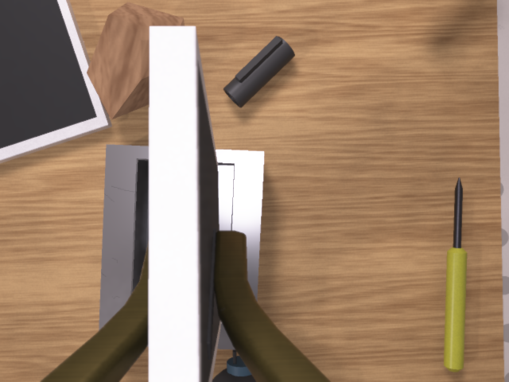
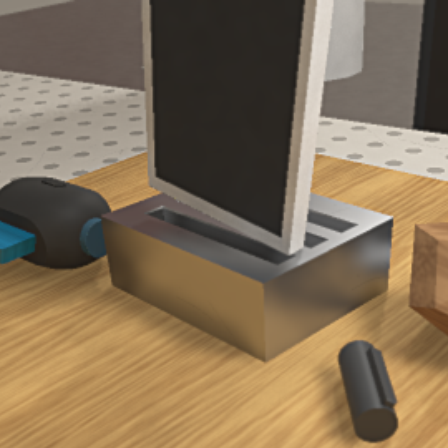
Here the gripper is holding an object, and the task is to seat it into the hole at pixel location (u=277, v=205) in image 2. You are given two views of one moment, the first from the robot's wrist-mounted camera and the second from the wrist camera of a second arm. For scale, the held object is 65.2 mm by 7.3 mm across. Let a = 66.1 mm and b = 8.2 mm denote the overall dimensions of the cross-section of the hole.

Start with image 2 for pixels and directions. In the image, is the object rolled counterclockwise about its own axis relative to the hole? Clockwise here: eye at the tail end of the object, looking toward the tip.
Yes

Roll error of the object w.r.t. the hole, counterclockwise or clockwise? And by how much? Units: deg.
Counterclockwise, 4°

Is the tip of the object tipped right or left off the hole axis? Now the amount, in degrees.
Left, 6°

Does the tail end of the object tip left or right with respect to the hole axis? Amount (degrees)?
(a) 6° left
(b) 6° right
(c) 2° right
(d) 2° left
b

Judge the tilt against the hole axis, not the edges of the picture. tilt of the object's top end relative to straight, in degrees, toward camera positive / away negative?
+6°

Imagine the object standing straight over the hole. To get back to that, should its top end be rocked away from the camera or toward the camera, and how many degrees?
Away from the camera, 6 degrees.

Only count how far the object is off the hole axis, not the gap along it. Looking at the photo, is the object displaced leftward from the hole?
Yes

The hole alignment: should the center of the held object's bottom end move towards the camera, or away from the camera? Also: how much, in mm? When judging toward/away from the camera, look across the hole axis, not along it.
Away, 19 mm
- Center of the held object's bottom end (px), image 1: (210, 244)
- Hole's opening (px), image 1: (144, 240)
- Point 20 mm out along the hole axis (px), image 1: (133, 246)
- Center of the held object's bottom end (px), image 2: (221, 215)
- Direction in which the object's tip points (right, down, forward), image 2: [-0.05, 0.74, 0.67]
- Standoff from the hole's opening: 5 mm
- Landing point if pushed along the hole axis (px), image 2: (222, 229)
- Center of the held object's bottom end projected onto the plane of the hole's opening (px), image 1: (211, 243)
